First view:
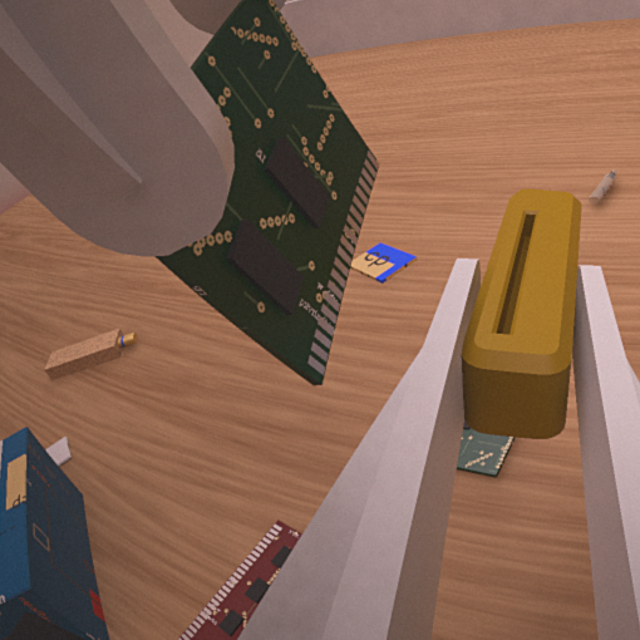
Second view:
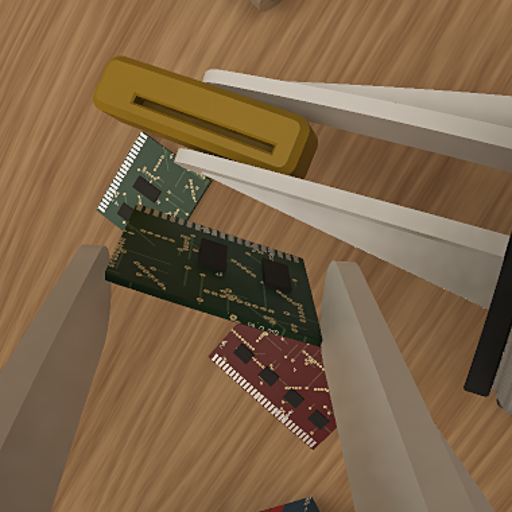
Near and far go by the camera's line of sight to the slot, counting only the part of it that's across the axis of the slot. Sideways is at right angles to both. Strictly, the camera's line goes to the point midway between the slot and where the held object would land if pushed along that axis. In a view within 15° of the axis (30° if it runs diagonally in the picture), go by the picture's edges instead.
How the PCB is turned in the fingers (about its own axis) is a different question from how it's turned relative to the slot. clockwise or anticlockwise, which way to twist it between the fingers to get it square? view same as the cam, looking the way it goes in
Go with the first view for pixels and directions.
anticlockwise

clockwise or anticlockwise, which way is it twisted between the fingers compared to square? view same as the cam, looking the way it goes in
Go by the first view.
clockwise

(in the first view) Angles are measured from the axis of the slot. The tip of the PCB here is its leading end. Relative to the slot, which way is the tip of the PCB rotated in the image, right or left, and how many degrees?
Right, 24 degrees

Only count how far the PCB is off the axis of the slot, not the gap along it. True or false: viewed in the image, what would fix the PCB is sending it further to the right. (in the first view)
True

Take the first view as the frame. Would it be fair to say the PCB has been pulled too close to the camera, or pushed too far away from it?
pulled

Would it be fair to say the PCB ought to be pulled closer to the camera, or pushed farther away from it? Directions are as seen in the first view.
pushed

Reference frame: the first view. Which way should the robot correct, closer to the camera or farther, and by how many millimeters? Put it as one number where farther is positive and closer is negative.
+12.5 mm

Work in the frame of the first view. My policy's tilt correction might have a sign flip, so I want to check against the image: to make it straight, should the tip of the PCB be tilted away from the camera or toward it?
The tip should be tilted toward the camera.
